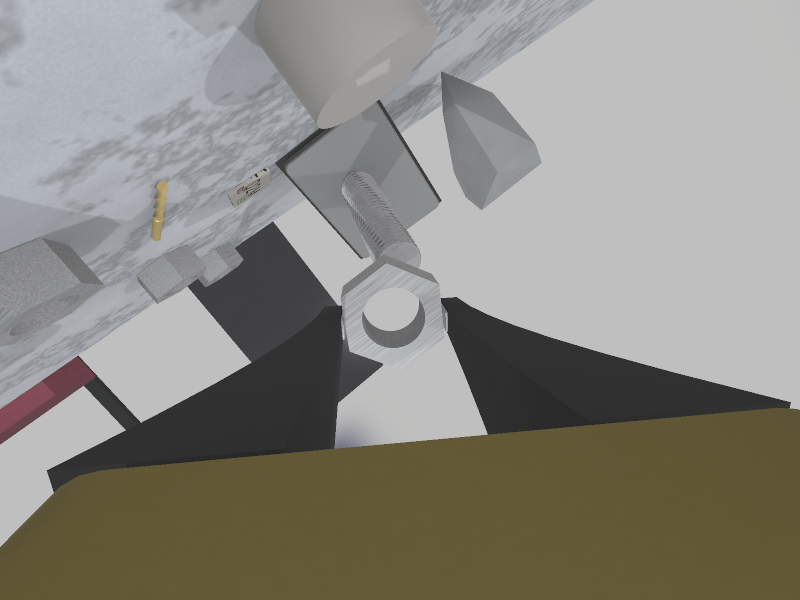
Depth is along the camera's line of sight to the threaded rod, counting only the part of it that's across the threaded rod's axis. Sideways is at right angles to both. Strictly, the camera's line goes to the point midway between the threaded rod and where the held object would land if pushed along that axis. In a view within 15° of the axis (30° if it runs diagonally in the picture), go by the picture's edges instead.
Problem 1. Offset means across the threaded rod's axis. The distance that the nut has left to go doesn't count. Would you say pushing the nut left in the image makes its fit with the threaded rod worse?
Yes

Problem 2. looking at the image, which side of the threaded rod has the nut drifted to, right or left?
left

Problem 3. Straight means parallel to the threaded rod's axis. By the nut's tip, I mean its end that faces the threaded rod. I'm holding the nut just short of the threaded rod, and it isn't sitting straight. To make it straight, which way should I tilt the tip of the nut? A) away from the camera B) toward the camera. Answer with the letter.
B

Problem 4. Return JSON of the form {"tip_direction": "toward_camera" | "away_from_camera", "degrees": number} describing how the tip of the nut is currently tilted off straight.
{"tip_direction": "away_from_camera", "degrees": 25.7}

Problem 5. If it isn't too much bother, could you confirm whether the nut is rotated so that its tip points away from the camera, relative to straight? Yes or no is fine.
Yes

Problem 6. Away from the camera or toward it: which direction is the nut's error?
Toward the camera.

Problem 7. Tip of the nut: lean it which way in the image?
Left
